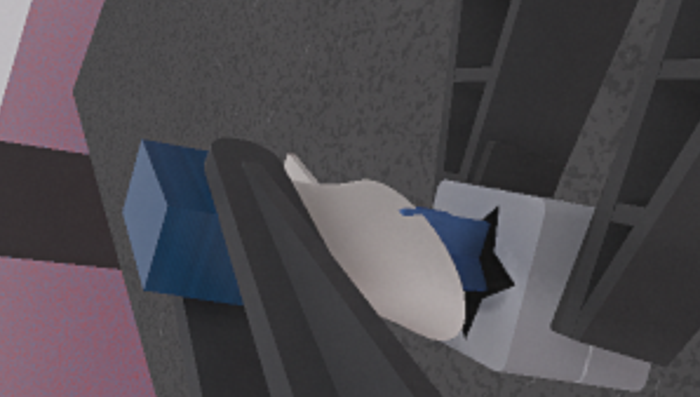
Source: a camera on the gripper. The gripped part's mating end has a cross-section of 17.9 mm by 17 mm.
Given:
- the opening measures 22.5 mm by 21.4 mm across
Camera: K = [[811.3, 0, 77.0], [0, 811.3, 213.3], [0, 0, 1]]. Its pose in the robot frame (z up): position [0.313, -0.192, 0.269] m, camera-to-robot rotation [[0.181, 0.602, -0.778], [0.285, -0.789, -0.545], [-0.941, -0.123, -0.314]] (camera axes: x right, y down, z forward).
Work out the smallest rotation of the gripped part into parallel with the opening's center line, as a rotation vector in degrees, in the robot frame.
[0, 0, 0]
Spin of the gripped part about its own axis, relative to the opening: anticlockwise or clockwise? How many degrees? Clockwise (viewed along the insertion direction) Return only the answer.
clockwise, 17°
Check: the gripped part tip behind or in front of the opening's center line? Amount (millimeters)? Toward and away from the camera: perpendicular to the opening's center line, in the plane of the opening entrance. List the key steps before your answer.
Tip at (459, 262), opening at (468, 268)
Gap along the axis ≈ 0.1 mm
Pushed straight in, it lands at (460, 262)
Its miss has a component of 9.1 px away from the viewer
Scale that way ≈ 3.8 px/mm
Offset = 9.1 / 3.8 = 2.4 mm
So: behind, 2.4 mm
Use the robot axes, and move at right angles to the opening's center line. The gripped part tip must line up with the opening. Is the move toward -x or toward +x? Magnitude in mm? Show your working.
Move toward the bottom of the picture ≈ 0.8 mm, along [0.55, -0.83, 0.03]
Move away from the viewer ≈ -2.4 mm, along [-0.82, -0.55, -0.17]
x: 0.8 × 0.55 + -2.4 × -0.82 = 2.4 mm
So: +x, 2.4 mm
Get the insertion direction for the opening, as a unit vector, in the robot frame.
[0.16, 0.07, -0.99]
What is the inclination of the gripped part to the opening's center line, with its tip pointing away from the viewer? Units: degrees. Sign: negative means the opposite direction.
0
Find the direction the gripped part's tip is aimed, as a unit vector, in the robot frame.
[0.16, 0.07, -0.99]
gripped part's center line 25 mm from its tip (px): (319, 238)
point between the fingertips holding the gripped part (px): (216, 200)
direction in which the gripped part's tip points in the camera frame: [0.98, 0.16, 0.15]
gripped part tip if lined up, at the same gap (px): (467, 268)
